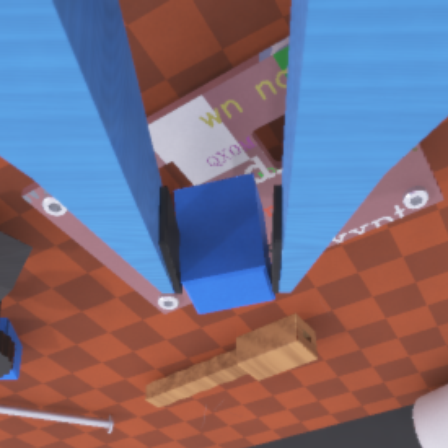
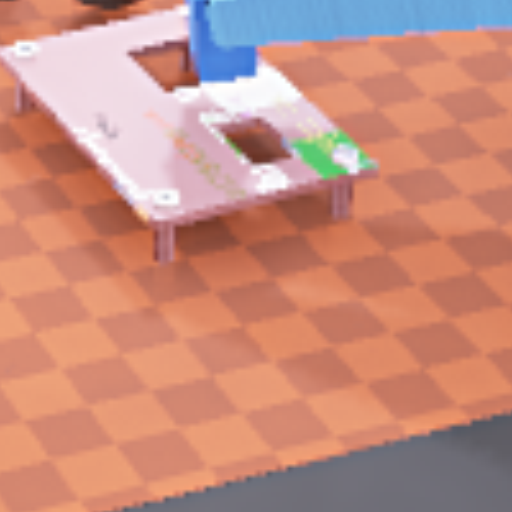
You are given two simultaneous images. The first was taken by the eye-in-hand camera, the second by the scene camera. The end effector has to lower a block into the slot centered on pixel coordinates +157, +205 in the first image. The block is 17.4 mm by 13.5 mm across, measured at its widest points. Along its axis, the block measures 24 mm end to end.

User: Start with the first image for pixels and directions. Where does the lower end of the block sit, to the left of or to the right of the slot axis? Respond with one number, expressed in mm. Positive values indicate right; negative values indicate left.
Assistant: 14
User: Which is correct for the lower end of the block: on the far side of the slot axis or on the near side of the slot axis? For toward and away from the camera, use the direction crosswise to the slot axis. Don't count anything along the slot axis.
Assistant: Near side
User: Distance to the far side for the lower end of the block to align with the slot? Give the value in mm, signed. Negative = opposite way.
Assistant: 12
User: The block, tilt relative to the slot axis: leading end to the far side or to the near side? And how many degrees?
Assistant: 6 degrees to the near side
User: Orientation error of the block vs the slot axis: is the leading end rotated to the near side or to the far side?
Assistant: Near side
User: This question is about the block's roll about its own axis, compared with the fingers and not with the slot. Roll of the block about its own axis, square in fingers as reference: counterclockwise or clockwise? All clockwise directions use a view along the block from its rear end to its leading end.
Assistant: Counterclockwise
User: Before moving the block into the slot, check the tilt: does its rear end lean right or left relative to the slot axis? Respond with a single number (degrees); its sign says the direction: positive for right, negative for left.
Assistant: 4
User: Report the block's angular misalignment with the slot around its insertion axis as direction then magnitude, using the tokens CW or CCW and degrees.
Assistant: CW 19
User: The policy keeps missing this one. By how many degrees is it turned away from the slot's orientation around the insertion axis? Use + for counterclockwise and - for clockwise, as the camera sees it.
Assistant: -19°
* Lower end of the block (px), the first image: (219, 199)
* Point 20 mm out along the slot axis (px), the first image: (156, 270)
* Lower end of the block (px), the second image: (223, 63)
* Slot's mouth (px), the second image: (178, 64)
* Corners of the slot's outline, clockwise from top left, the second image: (123, 51), (190, 36), (233, 77), (165, 93)
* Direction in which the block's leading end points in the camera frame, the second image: [0.13, 0.77, 0.62]
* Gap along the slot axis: 10 mm
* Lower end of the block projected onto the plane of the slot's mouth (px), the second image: (221, 98)
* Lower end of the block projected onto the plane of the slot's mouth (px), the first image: (218, 167)
